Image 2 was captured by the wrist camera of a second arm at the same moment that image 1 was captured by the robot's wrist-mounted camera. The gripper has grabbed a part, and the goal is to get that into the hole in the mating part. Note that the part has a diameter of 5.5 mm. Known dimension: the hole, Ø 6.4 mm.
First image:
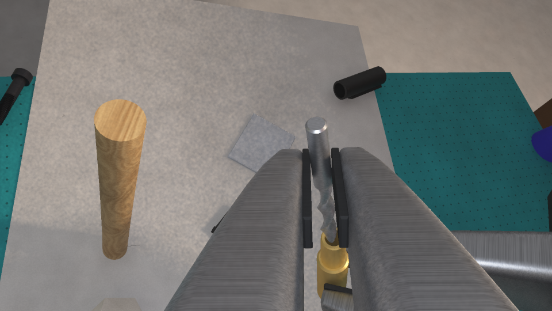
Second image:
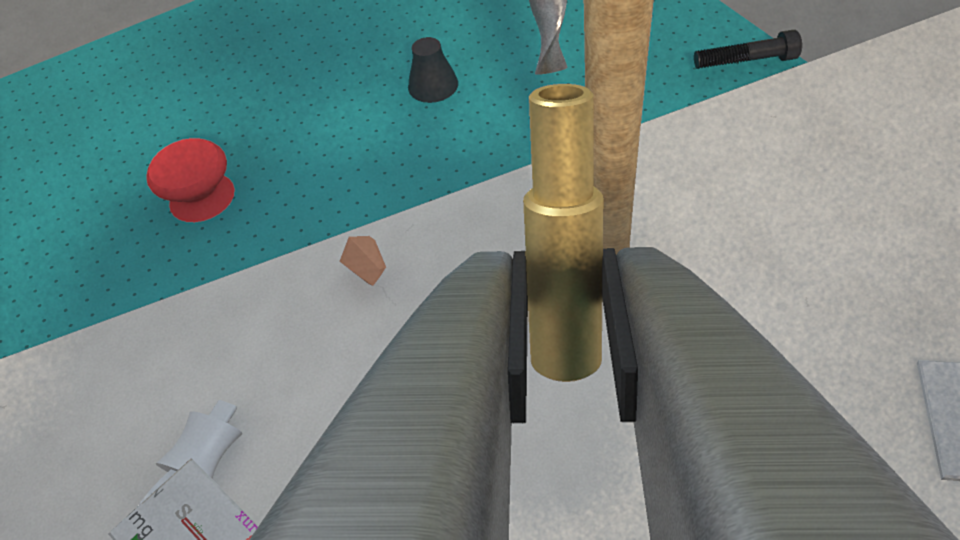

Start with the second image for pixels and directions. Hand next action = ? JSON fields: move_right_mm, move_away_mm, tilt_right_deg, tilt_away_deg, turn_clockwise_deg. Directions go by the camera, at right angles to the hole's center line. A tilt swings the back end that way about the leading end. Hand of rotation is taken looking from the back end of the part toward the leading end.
{"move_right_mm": 1.3, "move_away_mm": -1.3, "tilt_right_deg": 1, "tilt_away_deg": -4, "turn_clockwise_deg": 0}
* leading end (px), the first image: (329, 236)
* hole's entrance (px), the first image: (333, 237)
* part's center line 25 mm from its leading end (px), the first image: (324, 197)
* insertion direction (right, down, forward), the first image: [0.07, 0.61, 0.79]
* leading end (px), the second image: (551, 70)
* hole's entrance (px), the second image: (561, 93)
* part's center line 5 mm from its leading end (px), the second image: (549, 34)
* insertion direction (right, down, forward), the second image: [0.07, 0.86, 0.50]
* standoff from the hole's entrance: 3 mm
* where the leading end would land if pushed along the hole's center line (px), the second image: (551, 90)
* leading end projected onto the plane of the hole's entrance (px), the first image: (329, 240)

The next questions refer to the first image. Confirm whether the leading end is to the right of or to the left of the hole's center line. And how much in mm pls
2 mm left

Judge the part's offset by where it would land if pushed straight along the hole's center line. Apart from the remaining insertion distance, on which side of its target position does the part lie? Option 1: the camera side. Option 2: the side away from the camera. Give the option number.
1

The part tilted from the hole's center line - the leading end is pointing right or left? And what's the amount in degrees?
4 degrees right

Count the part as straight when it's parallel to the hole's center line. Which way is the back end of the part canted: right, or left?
It's canted left.
